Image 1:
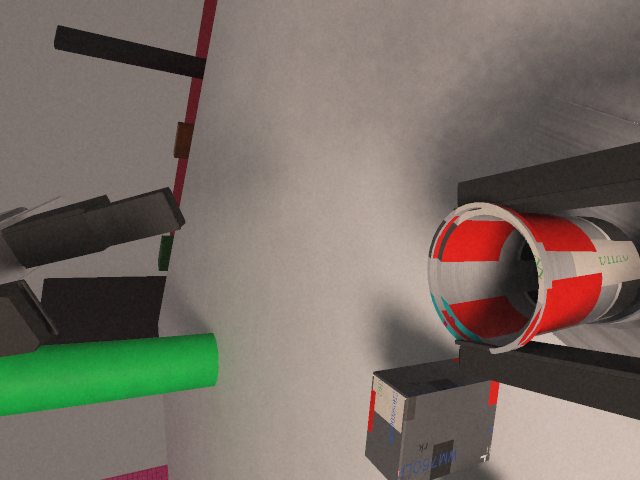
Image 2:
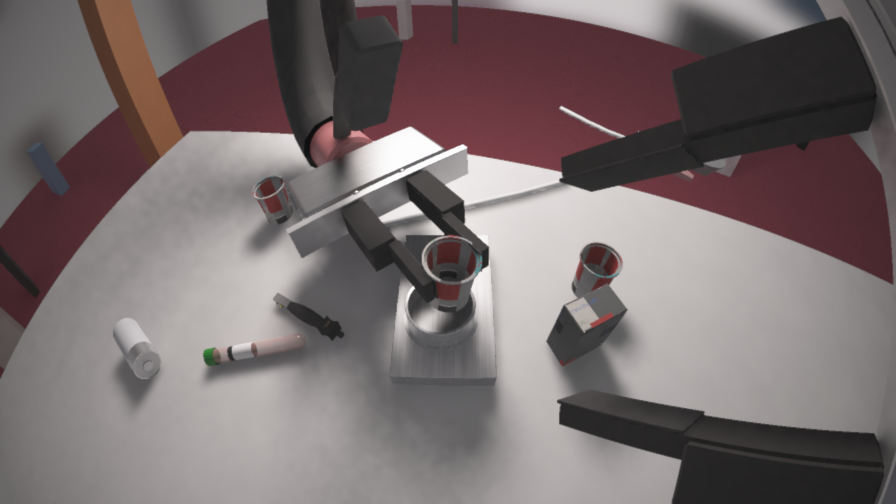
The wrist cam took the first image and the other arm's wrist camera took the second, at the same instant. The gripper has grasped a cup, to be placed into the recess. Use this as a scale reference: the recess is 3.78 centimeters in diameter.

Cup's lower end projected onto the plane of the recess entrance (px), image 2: [447, 295]

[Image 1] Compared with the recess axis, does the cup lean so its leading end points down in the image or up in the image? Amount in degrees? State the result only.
Up, 3°

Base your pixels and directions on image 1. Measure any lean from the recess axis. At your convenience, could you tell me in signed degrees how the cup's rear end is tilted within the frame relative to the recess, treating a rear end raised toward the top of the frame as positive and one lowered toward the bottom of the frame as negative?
-3°
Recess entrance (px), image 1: [575, 240]

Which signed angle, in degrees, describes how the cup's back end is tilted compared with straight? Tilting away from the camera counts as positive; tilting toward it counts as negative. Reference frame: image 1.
+4°

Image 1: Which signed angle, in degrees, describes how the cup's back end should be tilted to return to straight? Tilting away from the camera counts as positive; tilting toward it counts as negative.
-4°
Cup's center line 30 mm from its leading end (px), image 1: [490, 275]

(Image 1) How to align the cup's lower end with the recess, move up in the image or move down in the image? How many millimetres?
Up, 7 mm

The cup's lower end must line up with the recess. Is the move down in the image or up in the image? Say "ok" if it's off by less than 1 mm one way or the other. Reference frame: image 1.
Up
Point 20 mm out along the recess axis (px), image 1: [523, 238]
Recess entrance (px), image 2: [440, 303]

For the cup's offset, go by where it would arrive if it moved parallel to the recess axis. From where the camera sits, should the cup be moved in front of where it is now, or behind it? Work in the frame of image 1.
behind

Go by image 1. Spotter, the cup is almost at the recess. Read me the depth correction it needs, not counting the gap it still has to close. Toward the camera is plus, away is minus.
-2 mm
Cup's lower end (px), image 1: [583, 268]
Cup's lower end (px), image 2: [447, 294]
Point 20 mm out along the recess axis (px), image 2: [439, 283]
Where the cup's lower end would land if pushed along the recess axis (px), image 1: [586, 267]
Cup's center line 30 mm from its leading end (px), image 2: [451, 263]

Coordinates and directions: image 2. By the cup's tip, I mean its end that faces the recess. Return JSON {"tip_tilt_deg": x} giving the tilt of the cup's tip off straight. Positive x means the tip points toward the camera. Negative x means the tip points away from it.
{"tip_tilt_deg": -2}

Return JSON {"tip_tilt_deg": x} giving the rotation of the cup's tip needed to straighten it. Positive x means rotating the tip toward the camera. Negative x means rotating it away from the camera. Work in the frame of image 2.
{"tip_tilt_deg": 2}
